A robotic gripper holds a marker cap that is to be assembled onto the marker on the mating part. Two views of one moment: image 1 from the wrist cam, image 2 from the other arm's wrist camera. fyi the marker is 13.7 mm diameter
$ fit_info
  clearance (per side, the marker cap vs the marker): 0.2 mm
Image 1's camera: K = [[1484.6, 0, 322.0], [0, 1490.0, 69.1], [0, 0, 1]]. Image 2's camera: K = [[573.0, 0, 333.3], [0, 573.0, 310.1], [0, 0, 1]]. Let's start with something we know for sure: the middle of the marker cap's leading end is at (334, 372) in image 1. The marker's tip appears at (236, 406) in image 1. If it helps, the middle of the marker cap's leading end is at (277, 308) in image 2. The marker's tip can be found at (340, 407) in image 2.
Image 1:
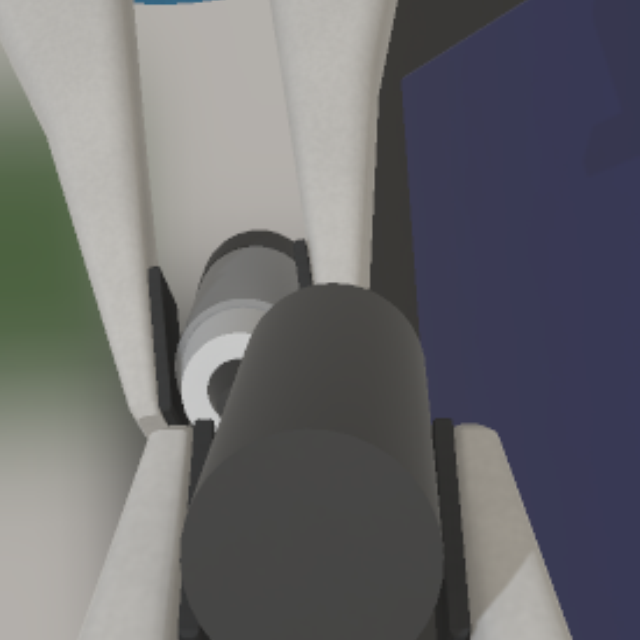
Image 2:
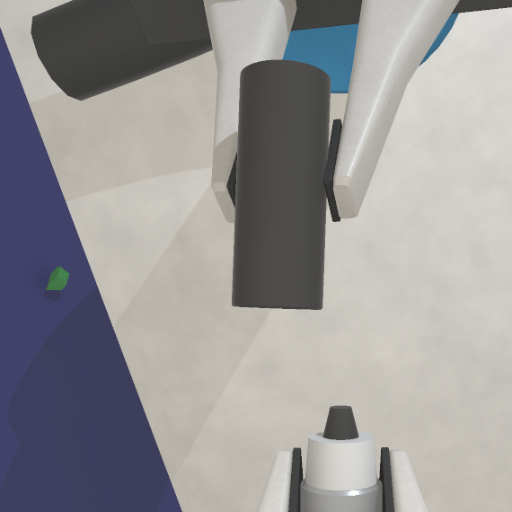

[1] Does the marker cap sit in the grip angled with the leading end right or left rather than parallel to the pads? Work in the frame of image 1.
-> right
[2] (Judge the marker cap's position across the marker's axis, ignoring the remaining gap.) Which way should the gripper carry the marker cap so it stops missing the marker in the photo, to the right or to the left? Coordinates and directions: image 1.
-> It should carry it to the left.
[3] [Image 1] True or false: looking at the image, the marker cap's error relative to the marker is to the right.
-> True
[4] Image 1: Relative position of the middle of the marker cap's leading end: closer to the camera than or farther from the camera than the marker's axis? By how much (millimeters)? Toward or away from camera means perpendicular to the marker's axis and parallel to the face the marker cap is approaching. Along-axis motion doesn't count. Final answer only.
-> closer, 9.7 mm
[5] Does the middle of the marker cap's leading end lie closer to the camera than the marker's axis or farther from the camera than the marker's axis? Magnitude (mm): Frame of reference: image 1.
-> closer, 9.7 mm
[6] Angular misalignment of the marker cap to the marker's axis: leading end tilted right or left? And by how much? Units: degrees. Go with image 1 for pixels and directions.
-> right, 2°
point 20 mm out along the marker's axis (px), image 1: (223, 475)
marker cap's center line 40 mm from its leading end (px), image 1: (312, 553)
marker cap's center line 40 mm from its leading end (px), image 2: (285, 84)
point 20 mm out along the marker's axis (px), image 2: (340, 301)
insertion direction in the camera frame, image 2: [0.01, 1.00, -0.02]
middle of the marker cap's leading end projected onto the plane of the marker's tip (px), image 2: (277, 413)
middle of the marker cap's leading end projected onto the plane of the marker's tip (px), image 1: (332, 320)
